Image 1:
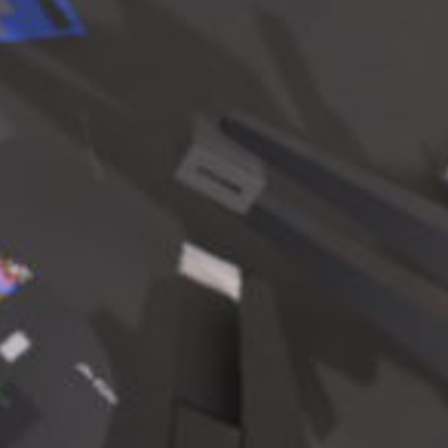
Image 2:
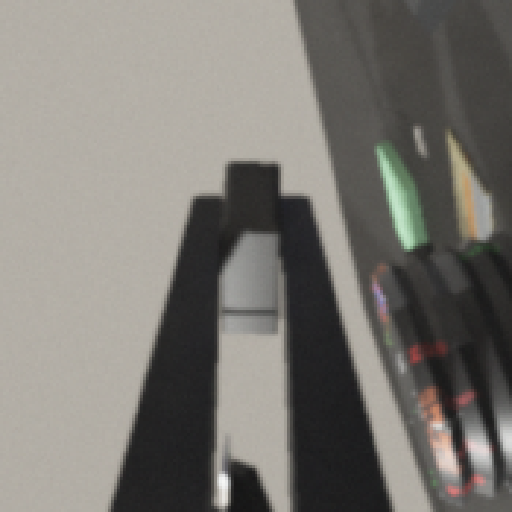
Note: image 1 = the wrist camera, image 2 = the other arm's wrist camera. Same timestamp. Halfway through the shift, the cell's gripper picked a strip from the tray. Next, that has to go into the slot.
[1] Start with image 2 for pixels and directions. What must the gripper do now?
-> Roll the strip 2 degrees clockwise, as seen from its back end. Shift the strip 5.6 mm to the right and 5.2 mm nearer to the camera. Then guide it straight in.
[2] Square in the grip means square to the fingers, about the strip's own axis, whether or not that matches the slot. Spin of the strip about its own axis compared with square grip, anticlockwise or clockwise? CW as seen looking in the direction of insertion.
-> Clockwise
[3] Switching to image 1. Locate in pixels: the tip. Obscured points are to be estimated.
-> (210, 258)
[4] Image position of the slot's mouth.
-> (218, 180)
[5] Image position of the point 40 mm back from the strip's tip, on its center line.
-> (206, 394)
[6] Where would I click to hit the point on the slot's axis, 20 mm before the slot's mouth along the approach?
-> (217, 218)
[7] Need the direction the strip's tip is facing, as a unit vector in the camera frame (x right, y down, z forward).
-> [0.03, -0.47, 0.88]
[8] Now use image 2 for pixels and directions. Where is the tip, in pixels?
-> (225, 454)
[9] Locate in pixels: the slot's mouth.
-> (251, 296)
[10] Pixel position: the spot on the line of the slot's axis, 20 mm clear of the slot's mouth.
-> (251, 372)
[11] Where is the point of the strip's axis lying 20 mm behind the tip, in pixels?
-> (227, 509)
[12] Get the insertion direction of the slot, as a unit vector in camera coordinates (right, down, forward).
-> [0.00, -0.82, -0.57]
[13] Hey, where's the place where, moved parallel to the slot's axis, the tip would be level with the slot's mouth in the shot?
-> (221, 278)
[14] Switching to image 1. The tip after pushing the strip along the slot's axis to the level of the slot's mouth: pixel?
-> (212, 149)
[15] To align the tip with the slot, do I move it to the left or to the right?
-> Right
